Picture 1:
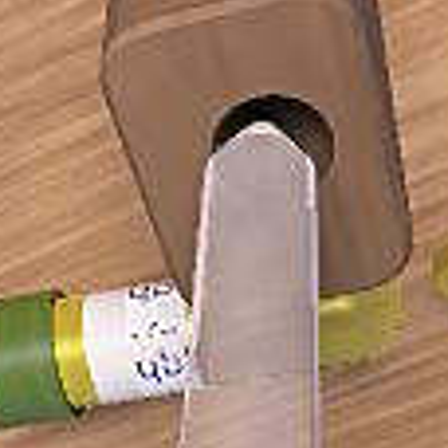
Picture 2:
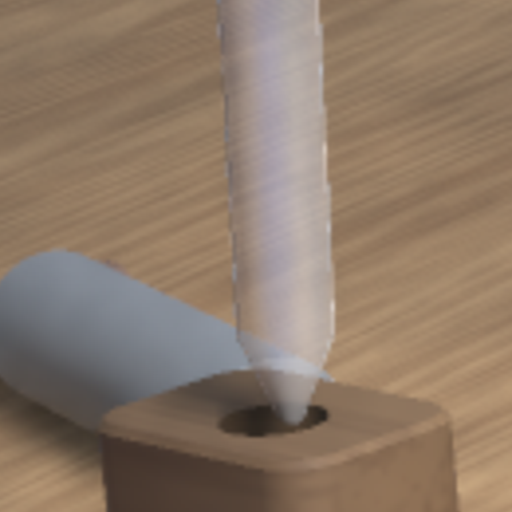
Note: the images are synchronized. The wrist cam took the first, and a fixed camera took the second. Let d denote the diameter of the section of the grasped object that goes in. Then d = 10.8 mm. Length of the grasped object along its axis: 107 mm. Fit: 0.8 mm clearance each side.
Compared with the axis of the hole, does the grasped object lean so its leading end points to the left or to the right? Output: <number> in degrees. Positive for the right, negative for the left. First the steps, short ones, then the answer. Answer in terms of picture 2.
Leading end at x=290, y=419
30 mm back along its center line: x=276, y=154
If it were straight, that would be at x=261, y=153
The difference has a component of 14.3 px to the right
At about 9.27 px/mm, that's 14.3 / 9.27 = 1.5 mm
Its rear end leans asin(1.5 / 30) = 3° that way, so its leading end points to the left
So: -3
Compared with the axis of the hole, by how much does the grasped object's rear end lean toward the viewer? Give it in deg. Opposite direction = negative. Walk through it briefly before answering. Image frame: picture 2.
Leading end at x=290, y=419
30 mm back along its center line: x=276, y=154
If it were straight, that would be at x=261, y=153
The difference has a component of 1.4 px toward the viewer
At about 2.16 px/mm, that's 1.4 / 2.16 = 0.6 mm
Its rear end leans asin(0.6 / 30) = 1° that way, so its leading end points away from the viewer
So: 1
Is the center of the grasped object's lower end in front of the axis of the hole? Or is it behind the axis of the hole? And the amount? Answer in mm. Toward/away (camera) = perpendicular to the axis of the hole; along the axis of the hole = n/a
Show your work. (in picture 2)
Picture 2: leading end at x=290, y=419, hole at x=273, y=419
Picture 1: leading end at x=262, y=132, hole at x=272, y=149
Let g be the gap along the axis, d the offset away from picture 2's camera, and s the offset to the right in picture 2
s ≈ 1.9 mm
In picture 2 it looks -0.2 mm out along the axis: 0.96 g + 0.28 d = -0.2
In picture 1 it looks -1.7 mm out along the axis: 0.53 g + 0.75 d - 0.4 s = -1.7
Solving: g = 0.2 mm, d = -1.4 mm
So: 1.4 mm in front
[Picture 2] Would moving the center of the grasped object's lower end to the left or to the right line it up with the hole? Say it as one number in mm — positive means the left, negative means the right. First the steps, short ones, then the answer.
Leading end at x=290, y=419, hole at x=273, y=419
Gap along the axis ≈ 0.2 mm
Pushed straight in, it lands at x=290, y=421
Its miss has a component of 16.9 px to the right
Scale that way ≈ 9.1 px/mm
Offset = 16.9 / 9.1 = 1.9 mm
So: 1.9
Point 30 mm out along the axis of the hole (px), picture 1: x=280, y=333
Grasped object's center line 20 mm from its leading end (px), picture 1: x=258, y=241
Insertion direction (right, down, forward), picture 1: [0.00, -0.65, 0.76]
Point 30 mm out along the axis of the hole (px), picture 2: x=244, y=154
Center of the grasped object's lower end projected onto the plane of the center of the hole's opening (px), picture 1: x=262, y=131
